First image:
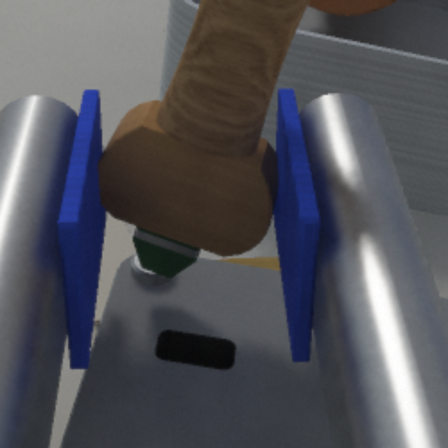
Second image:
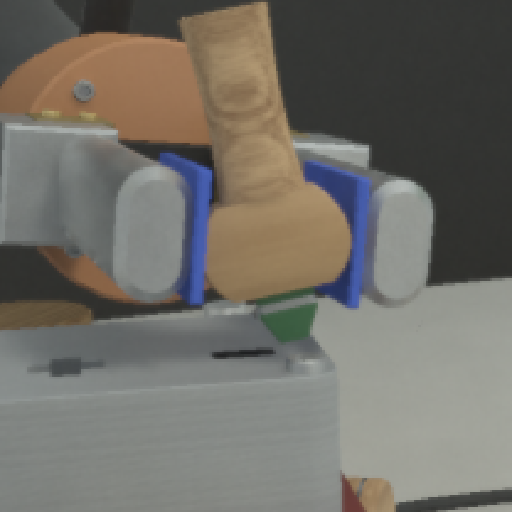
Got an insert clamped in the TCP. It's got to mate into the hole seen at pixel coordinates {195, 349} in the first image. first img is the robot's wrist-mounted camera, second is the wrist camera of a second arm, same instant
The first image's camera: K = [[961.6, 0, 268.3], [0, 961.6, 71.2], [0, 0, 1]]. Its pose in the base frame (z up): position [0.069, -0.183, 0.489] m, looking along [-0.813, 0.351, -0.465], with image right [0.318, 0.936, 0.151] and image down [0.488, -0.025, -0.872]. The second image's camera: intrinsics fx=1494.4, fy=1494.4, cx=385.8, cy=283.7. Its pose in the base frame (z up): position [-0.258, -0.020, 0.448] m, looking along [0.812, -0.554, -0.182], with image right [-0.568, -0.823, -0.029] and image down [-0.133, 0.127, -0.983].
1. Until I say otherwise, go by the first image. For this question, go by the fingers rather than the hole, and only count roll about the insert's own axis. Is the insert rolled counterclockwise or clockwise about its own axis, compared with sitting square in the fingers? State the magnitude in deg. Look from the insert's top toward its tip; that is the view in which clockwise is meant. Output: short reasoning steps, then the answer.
Across its tip, its midline runs from (142, 262) to (173, 274)
Square in the fingers, that would run from (141, 265) to (174, 271)
So it's rolled about 12° clockwise
Answer: clockwise, 12 degrees

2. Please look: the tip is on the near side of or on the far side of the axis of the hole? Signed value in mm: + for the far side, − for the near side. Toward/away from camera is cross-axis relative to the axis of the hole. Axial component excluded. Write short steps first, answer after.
The first image: tip at (157, 268), hole at (195, 349)
The second image: tip at (294, 338), hole at (243, 353)
Let g be the gap along the axis, d the offset away from the first image's camera, and s the offset to the right in the first image
s ≈ -7.2 mm
In the first image it looks 10.9 mm out along the axis: 0.72 g + 0.7 d + 0.02 s = 10.9
In the second image it looks 2.1 mm out along the axis: 0.97 g - 0.22 d - 0.04 s = 2.1
Solving: g = 4.4 mm, d = 11.2 mm
Answer: 11.2

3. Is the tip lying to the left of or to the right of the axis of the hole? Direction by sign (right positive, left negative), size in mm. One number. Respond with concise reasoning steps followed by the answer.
Tip at (157, 268), hole at (195, 349)
Gap along the axis ≈ 4.4 mm
Pushed straight in, it lands at (155, 290)
Its miss has a component of 48.5 px left
Scale that way ≈ 6.73 px/mm
Offset = 48.5 / 6.73 = 7.2 mm
Answer: -7.2

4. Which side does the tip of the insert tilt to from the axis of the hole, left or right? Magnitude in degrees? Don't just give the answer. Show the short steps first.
Tip at (157, 268)
30 mm back along its center line: (215, 106)
If it were straight, that would be at (179, 98)
The difference has a component of 37.3 px right
At about 7.29 px/mm, that's 37.3 / 7.29 = 5.1 mm
Its top leans asin(5.1 / 30) = 10° that way, so its tip points left
Answer: left, 10 degrees

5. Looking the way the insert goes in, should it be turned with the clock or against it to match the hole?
Against it
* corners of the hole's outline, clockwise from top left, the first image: (160, 328), (237, 340), (233, 371), (152, 358)
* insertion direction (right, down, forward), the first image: [-0.15, 0.87, 0.47]
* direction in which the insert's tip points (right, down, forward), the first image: [-0.32, 0.83, 0.45]
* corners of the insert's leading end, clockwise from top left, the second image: (279, 340), (308, 334), (309, 337), (280, 343)
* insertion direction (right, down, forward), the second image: [0.03, 0.98, 0.18]
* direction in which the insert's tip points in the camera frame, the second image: [0.19, 0.96, 0.22]
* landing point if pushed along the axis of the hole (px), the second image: (295, 363)

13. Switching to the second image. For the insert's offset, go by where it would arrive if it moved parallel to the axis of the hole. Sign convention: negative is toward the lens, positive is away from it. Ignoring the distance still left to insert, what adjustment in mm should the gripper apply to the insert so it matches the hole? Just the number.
9.8

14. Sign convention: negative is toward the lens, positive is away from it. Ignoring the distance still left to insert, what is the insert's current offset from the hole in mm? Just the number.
-9.8
